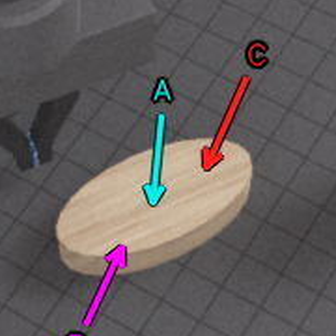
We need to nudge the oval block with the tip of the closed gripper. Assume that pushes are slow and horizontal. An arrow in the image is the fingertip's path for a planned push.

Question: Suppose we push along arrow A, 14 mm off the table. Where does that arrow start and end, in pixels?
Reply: From (161, 116) to (153, 202)

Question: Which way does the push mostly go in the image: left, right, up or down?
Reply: down

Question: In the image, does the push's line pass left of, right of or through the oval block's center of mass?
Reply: Through it

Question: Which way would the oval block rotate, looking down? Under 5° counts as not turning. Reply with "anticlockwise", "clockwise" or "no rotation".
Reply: no rotation
